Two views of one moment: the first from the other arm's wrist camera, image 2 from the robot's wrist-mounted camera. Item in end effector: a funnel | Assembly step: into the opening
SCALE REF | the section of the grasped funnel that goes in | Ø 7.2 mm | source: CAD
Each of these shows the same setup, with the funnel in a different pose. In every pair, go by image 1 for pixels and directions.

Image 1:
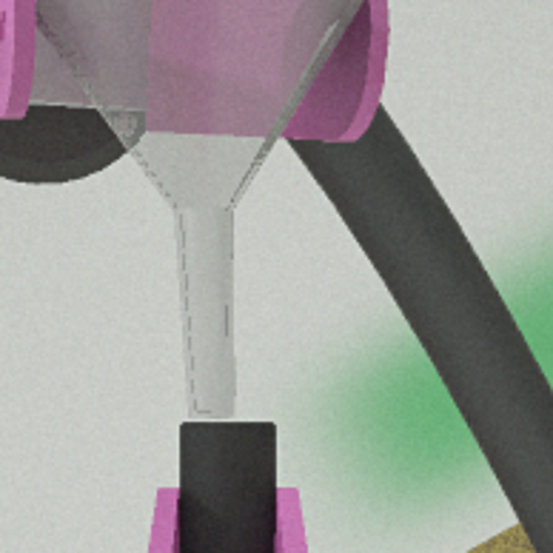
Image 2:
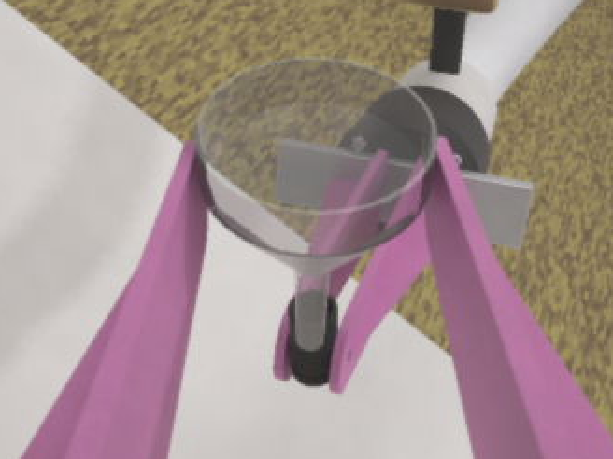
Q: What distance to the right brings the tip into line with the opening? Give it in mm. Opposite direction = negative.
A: +2

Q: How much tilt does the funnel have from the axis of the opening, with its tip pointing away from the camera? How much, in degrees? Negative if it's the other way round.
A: -1

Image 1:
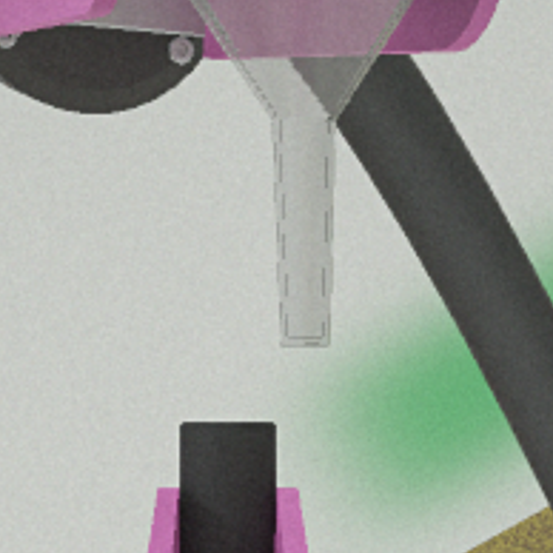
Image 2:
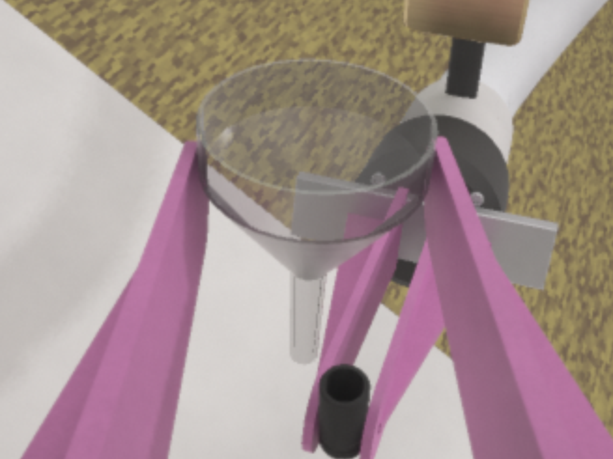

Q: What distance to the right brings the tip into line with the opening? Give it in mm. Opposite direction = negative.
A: -9

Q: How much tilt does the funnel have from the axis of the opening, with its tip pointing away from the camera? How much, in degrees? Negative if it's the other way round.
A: +7

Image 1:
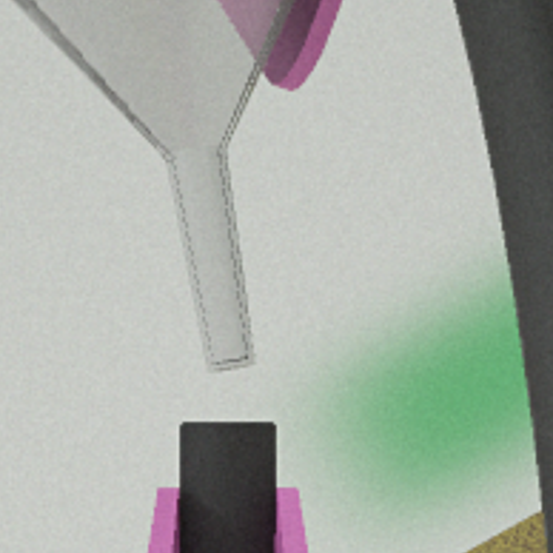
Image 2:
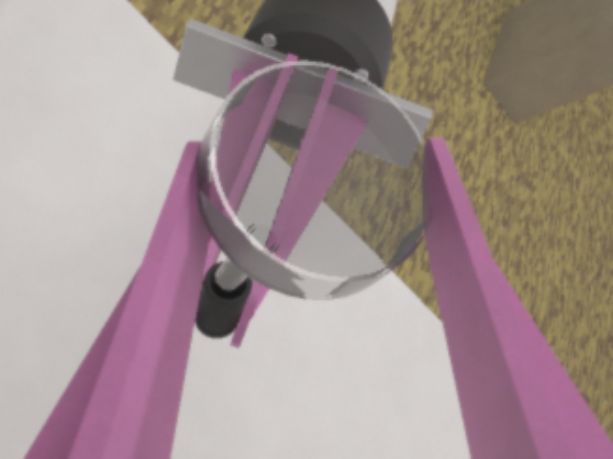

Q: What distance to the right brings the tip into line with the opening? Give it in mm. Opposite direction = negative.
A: 0

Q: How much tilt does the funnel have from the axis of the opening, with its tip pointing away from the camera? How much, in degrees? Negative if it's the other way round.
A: -2

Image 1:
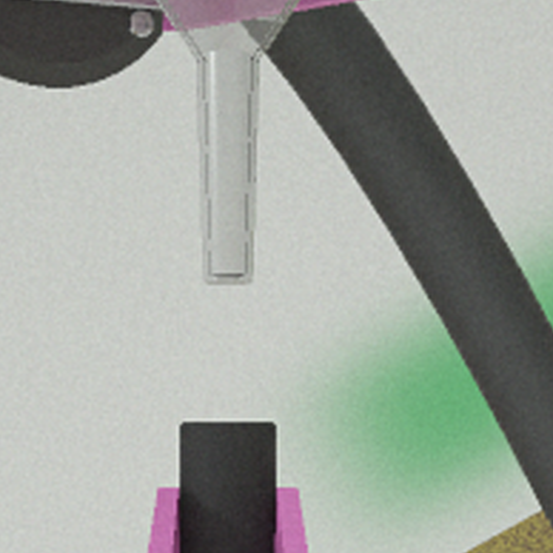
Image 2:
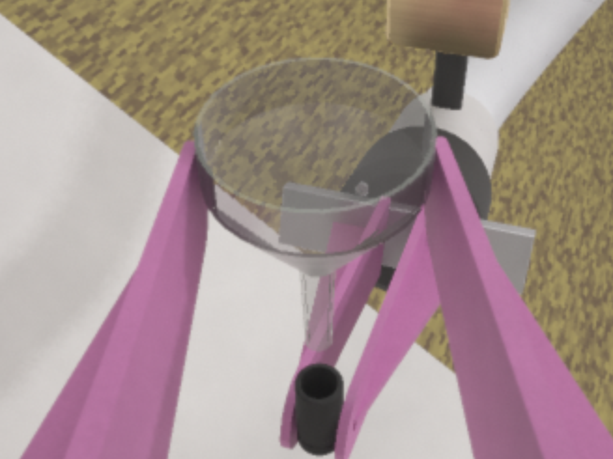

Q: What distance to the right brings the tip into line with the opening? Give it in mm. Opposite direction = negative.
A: 0

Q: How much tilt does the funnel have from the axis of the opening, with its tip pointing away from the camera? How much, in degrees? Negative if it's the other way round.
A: 0
